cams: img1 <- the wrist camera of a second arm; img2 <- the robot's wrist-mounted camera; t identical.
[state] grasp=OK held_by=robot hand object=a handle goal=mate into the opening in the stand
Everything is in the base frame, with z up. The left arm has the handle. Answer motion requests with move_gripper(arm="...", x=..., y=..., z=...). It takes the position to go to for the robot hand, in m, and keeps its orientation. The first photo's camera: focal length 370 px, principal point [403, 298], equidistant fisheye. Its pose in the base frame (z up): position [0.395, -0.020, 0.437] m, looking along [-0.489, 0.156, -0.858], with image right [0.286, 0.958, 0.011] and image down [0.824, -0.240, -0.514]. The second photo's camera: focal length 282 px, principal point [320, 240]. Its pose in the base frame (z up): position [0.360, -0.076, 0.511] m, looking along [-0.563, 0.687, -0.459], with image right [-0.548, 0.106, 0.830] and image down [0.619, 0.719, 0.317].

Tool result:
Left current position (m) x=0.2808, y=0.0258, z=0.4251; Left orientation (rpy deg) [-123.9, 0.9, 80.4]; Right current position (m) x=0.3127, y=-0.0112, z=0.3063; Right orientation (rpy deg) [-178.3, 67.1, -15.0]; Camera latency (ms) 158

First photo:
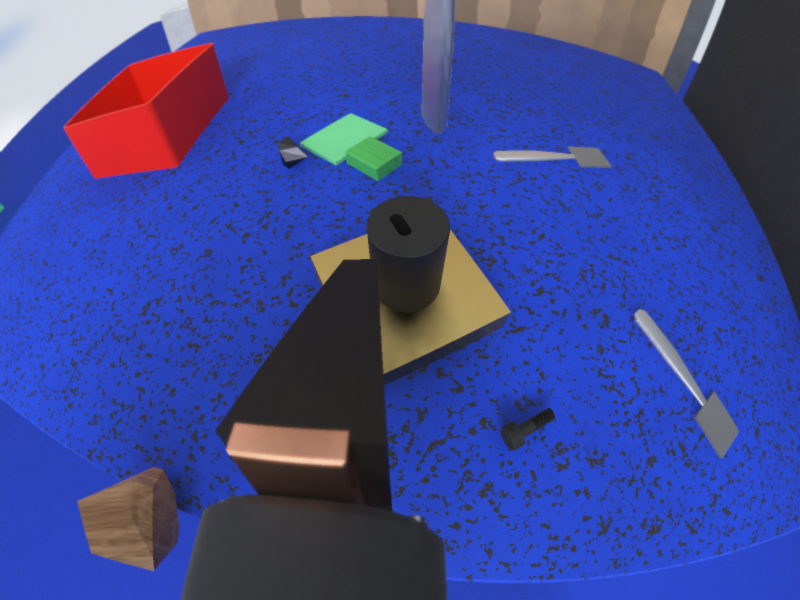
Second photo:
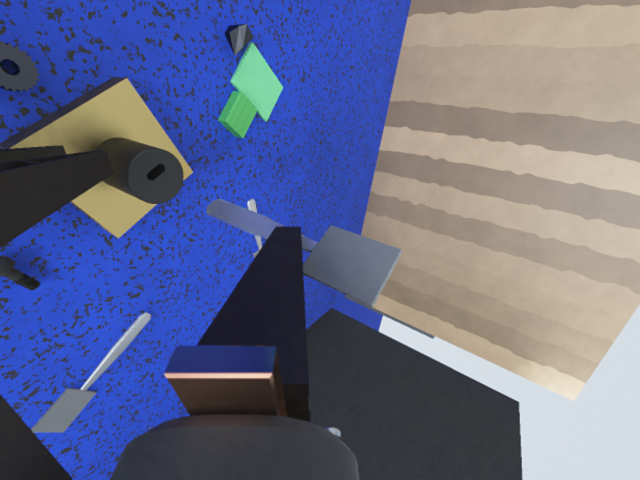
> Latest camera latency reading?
158 ms

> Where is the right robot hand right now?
x=0.3127, y=-0.0112, z=0.3063
